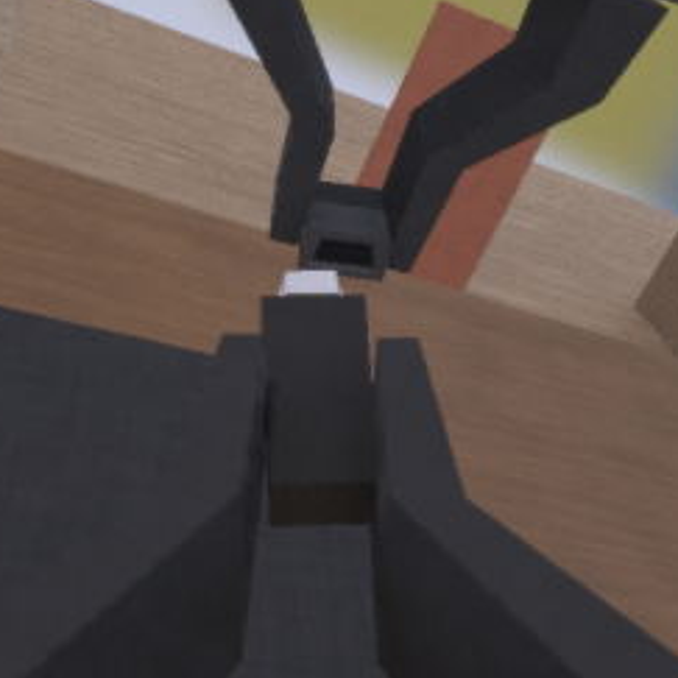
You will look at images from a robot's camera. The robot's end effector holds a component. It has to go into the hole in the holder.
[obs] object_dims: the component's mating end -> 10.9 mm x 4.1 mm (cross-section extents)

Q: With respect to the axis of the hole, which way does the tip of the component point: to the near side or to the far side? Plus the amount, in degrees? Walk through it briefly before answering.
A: If it were straight, the component would be seen about 32° from end-on
It's seen about 32° from end-on
Its tail end leans 32 - 32 = 0°
Answer: 0 degrees
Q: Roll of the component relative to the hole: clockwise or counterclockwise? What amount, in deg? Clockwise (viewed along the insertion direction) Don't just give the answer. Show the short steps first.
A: Across its tip, its midline runs from (281, 281) to (339, 280)
Matched to the hole, that would run from (281, 277) to (339, 284)
So it's rolled about 8° counterclockwise
Answer: 8 degrees counterclockwise
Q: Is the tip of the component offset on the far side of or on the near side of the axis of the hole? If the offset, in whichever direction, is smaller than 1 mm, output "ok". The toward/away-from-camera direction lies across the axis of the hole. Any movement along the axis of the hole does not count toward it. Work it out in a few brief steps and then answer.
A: Tip at (310, 280), hole at (344, 255)
Gap along the axis ≈ 11.0 mm
Pushed straight in, it lands at (310, 249)
Its miss has a component of 7.3 px to the near side
Scale that way ≈ 4.66 px/mm
Offset = 7.3 / 4.66 = 1.6 mm
Answer: near side
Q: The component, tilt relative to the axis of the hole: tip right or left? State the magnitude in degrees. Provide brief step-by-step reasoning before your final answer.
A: Tip at (310, 280)
30 mm back along its center line: (317, 401)
If it were straight, that would be at (310, 400)
The difference has a component of 7.4 px right
At about 7.32 px/mm, that's 7.4 / 7.32 = 1.0 mm
Its tail end leans asin(1.0 / 30) = 2° that way, so its tip points left
Answer: 2 degrees left
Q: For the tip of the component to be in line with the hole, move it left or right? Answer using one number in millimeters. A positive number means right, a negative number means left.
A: 6.4
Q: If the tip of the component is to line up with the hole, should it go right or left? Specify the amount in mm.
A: 6.4 mm right
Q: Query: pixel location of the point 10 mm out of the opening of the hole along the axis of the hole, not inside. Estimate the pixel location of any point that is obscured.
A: (347, 283)
